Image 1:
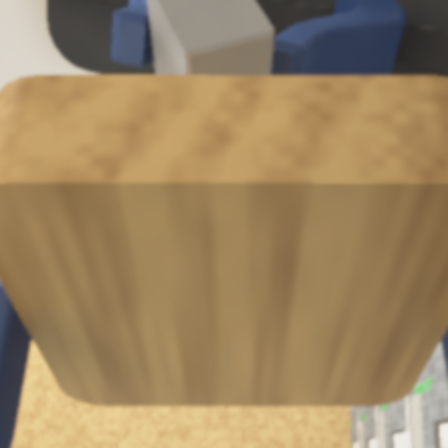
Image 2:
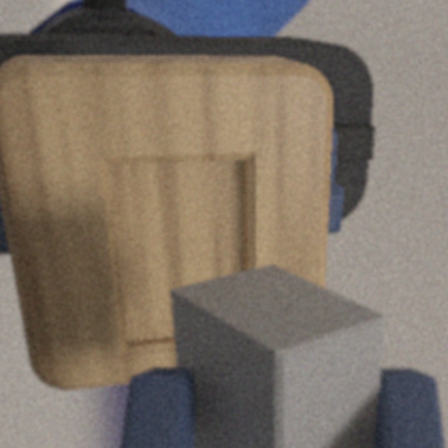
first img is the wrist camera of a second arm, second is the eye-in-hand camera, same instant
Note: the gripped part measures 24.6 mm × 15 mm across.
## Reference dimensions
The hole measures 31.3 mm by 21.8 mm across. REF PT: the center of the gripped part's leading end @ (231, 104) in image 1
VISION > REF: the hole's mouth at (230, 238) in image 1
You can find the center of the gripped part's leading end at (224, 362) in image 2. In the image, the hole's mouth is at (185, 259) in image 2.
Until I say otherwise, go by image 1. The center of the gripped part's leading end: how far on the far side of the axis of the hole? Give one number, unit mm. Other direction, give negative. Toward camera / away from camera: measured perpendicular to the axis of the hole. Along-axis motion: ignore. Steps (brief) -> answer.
Image 1: leading end at (231, 104), hole at (230, 238)
Image 2: leading end at (224, 362), hole at (185, 259)
Let g be the gap along the axis, d the offset away from image 1's camera, and s the offset to the right in image 1
s ≈ -0.1 mm
In image 1 it looks 22.9 mm out along the axis: 0.8 g - 0.6 d = 22.9
In image 2 it looks 14.2 mm out along the axis: 0.34 g + 0.88 d - 0.34 s = 14.2
Solving: g = 31.6 mm, d = 3.9 mm
So: 3.9
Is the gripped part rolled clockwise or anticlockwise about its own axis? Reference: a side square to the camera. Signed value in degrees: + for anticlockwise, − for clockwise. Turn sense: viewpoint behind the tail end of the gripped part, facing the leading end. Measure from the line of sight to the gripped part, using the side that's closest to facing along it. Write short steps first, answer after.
Across its leading end, its midline runs from (193, 114) to (268, 94)
Square to the camera, that would run from (196, 124) to (266, 82)
So it's rolled about 22° anticlockwise
So: 22
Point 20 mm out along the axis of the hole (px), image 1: (231, 135)
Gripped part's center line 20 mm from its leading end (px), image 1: (192, 33)
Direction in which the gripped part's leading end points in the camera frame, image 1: [0.37, 0.80, -0.48]
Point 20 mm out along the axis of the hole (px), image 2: (207, 303)
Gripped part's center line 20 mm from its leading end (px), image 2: (321, 426)
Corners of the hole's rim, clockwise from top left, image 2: (109, 165), (248, 160), (249, 337), (128, 350)
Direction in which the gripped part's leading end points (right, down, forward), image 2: [-0.62, -0.39, 0.68]
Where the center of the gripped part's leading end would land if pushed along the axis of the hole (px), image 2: (187, 281)
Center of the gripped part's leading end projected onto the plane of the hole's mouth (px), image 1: (229, 254)
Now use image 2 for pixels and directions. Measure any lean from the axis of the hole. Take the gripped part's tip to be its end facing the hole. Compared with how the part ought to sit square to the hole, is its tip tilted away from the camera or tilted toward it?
Toward it
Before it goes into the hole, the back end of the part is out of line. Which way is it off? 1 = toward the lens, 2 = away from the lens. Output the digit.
2
